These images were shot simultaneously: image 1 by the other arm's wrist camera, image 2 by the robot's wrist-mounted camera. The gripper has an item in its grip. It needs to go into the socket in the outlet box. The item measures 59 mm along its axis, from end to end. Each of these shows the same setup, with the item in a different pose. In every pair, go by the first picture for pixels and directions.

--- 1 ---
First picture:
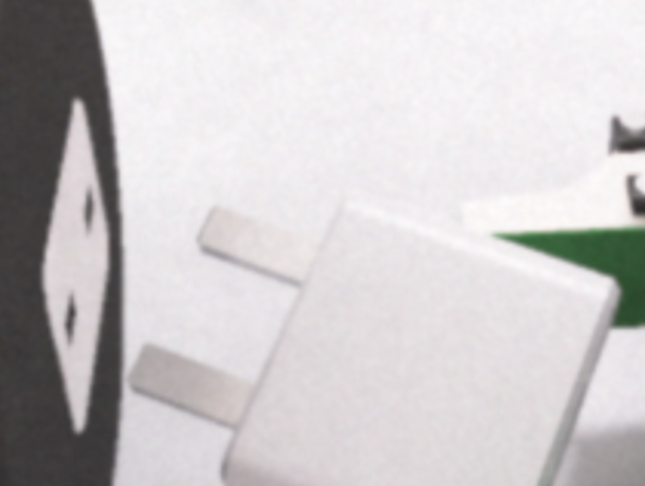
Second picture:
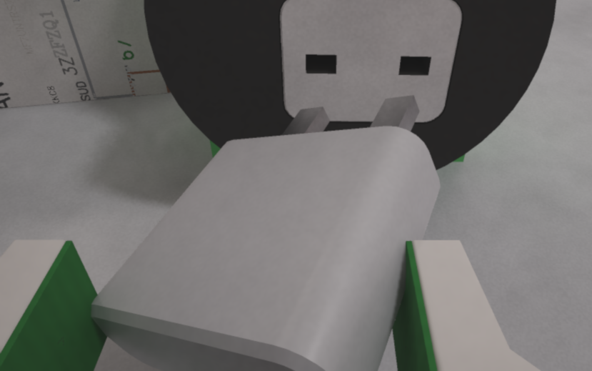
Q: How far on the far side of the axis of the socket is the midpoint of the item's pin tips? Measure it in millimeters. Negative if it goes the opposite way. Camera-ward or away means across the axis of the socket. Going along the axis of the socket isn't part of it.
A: 0.7
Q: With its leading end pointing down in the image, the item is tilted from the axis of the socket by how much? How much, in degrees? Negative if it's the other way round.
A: -22
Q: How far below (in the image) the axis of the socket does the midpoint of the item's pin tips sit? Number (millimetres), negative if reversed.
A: 5.2
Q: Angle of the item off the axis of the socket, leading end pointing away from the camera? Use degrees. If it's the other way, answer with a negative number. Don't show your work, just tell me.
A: 12

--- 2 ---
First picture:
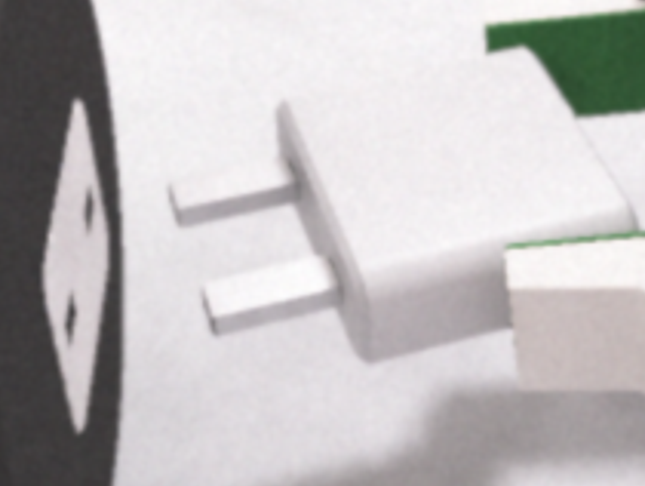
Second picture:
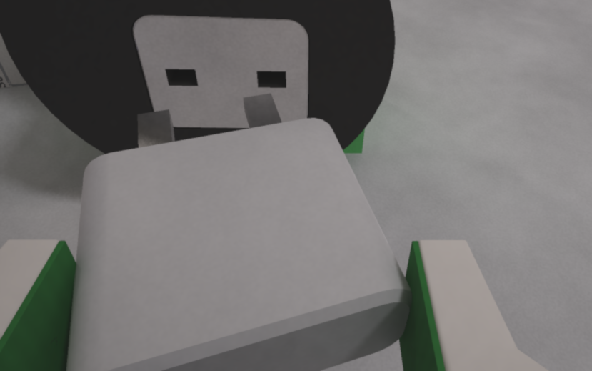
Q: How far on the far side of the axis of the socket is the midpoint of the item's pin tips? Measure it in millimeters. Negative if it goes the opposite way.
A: -2.8
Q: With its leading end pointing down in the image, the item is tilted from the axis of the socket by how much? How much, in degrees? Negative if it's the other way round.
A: 10
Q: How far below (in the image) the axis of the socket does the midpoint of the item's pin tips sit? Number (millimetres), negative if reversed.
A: -0.1
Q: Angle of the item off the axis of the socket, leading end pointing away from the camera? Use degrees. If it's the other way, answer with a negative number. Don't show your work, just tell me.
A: -12

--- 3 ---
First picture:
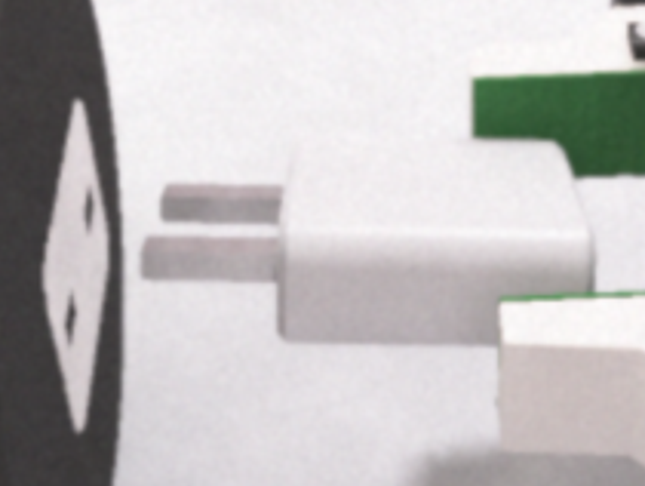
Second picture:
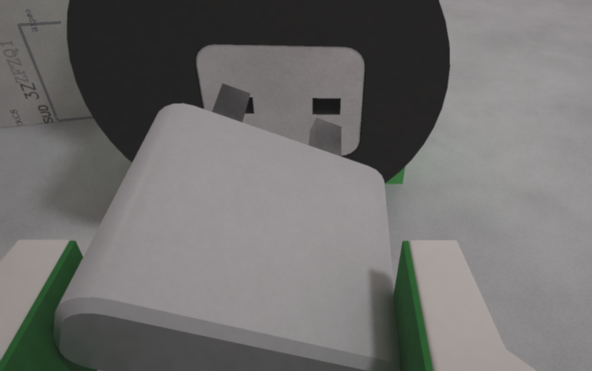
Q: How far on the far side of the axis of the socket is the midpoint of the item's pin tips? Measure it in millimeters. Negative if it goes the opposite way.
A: -3.0
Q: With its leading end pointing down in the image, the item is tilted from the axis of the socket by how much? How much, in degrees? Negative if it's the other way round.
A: -4
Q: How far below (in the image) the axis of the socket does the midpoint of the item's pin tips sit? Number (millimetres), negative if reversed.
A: -4.2
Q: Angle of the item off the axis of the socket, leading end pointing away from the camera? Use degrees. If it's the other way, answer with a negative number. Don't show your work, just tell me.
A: -1

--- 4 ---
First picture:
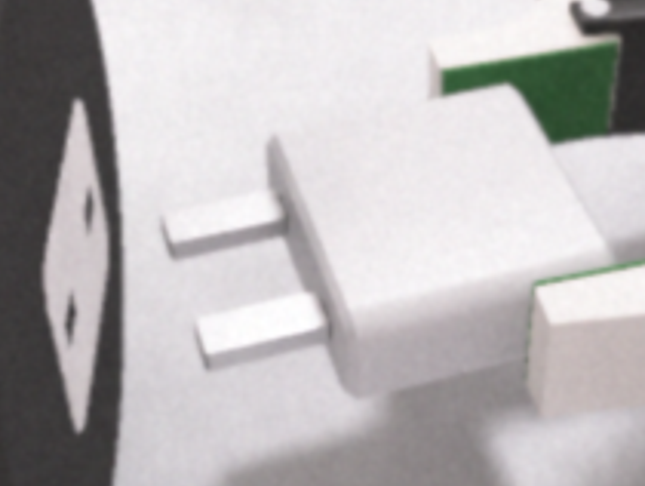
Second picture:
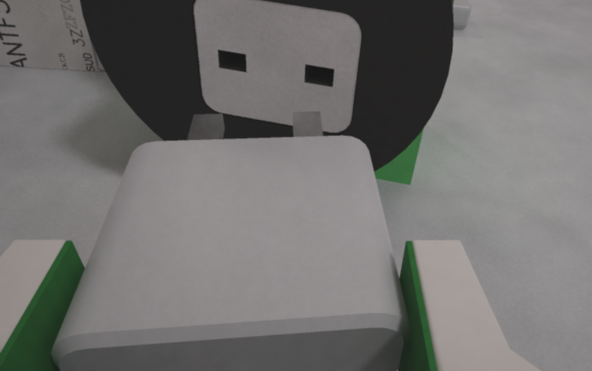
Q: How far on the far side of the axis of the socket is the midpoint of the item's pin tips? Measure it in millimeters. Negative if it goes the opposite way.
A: 4.6
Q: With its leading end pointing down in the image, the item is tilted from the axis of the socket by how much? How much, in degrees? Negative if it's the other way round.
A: 10
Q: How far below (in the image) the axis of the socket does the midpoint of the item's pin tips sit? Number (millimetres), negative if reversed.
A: 4.6
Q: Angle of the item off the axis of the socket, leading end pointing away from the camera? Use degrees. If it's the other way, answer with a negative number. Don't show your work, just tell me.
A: -13
